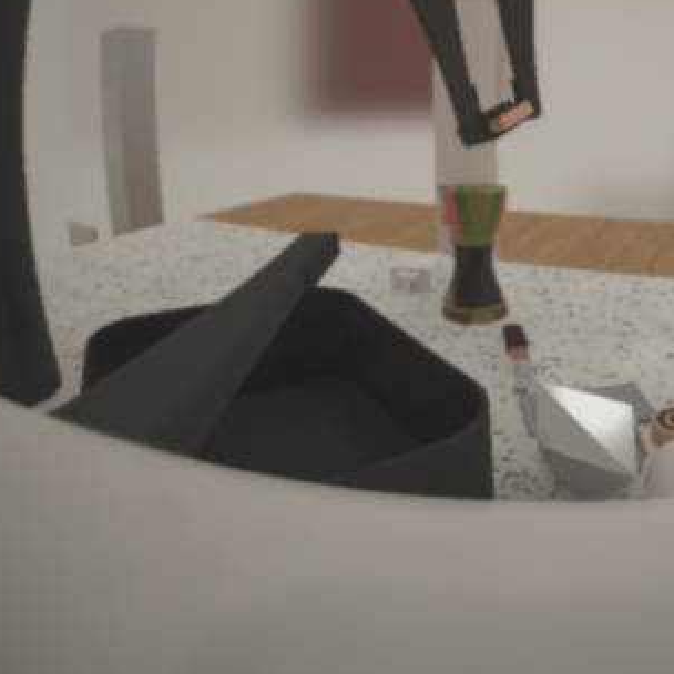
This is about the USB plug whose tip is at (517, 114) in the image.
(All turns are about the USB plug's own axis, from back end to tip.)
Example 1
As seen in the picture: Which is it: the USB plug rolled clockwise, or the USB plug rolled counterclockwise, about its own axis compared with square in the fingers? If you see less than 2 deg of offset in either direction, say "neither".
counterclockwise
